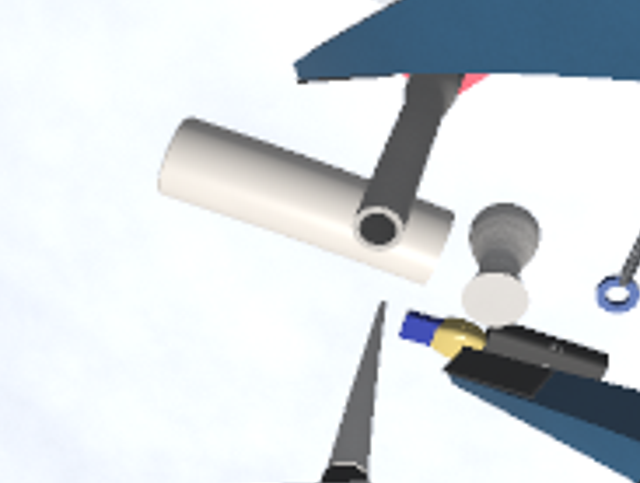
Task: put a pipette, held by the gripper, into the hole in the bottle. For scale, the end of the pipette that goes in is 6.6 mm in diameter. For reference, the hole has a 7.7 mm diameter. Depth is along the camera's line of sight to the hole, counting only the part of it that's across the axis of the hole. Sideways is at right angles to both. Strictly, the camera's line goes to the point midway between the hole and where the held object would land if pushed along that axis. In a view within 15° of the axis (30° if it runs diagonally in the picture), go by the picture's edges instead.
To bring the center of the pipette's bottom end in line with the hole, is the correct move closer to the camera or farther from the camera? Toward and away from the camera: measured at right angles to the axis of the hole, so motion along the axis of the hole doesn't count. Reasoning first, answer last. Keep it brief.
Tip at (383, 303), hole at (378, 229)
Gap along the axis ≈ 6.9 mm
Pushed straight in, it lands at (389, 283)
Its miss has a component of 48.6 px farther from the camera
Scale that way ≈ 4.03 px/mm
Offset = 48.6 / 4.03 = 12.1 mm
=> closer
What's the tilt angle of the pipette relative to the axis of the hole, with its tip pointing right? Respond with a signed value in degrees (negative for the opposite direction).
-1
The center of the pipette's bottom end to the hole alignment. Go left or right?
left
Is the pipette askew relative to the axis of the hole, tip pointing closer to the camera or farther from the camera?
farther
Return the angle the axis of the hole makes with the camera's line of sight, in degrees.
35
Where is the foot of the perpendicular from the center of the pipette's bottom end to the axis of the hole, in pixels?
(371, 248)
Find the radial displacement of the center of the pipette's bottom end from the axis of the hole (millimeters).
13.3
